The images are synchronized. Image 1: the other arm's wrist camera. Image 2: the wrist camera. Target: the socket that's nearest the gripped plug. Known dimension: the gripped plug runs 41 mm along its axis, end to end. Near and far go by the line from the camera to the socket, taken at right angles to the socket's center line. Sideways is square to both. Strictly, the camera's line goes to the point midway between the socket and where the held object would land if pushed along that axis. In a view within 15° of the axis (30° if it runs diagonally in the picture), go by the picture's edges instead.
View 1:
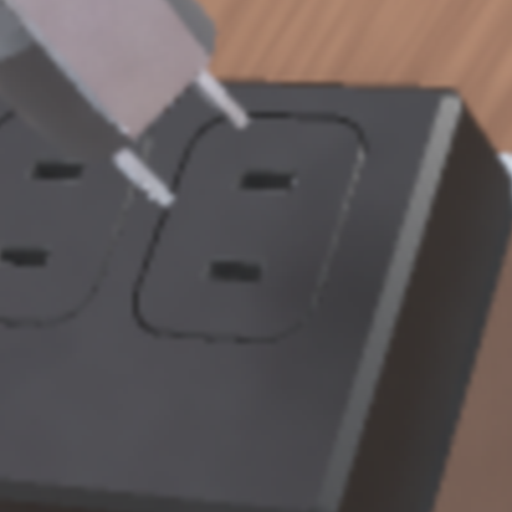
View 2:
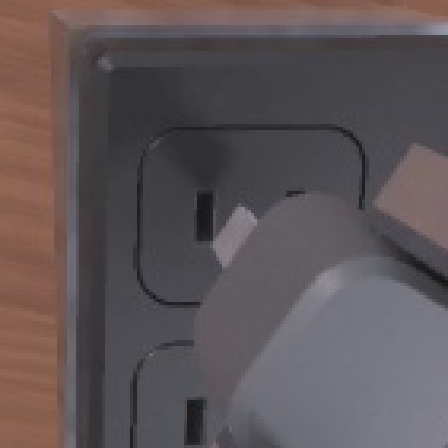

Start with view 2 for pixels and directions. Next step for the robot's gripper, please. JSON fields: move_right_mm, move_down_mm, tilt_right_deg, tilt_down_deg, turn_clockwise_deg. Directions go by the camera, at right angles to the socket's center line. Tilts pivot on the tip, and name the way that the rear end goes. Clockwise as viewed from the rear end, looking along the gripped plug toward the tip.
{"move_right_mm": 1.0, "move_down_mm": -0.6, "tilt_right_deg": 1, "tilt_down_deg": -4, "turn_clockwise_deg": -31}
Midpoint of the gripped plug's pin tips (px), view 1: (195, 153)
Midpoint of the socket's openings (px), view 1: (249, 223)
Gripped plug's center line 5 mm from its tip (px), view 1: (174, 130)
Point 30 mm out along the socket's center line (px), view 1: (140, 93)
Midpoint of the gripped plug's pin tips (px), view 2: (270, 250)
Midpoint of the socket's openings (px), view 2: (250, 217)
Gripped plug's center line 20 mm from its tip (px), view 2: (312, 311)
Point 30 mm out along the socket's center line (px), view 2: (313, 279)
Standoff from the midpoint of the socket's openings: 15.0 mm
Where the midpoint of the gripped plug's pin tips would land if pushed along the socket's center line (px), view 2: (242, 222)
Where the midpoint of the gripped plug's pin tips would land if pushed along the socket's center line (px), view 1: (247, 216)
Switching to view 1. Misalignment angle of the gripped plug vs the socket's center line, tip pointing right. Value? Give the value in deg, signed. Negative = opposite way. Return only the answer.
+2
